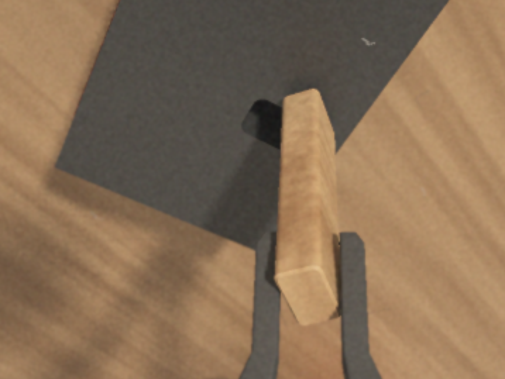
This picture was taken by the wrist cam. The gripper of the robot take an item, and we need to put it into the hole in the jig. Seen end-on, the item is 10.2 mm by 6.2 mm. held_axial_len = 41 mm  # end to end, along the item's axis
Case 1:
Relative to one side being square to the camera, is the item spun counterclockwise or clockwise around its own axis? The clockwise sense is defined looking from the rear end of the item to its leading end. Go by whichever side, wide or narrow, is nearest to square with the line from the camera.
Counterclockwise
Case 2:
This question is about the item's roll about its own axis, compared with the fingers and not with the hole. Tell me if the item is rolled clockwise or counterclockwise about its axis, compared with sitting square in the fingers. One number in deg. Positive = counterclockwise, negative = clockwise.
18
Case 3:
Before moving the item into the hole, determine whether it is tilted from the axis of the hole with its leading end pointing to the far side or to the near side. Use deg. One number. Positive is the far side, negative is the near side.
0
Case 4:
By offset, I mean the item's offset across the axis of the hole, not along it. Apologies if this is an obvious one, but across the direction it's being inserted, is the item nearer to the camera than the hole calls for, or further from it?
nearer
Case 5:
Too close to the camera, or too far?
Too close.
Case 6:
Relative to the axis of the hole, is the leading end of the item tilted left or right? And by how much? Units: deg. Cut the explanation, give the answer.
0°
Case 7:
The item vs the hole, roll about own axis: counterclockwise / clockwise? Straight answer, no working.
Clockwise
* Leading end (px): [309, 117]
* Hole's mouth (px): [278, 127]
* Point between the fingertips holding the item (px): [310, 237]
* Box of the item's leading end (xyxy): [281, 86, 336, 147]
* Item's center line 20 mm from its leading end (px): [309, 193]
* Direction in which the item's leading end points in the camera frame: [0.00, -0.73, 0.68]
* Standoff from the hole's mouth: 2 mm
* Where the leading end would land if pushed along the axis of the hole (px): [309, 111]
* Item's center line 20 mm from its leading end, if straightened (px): [309, 193]
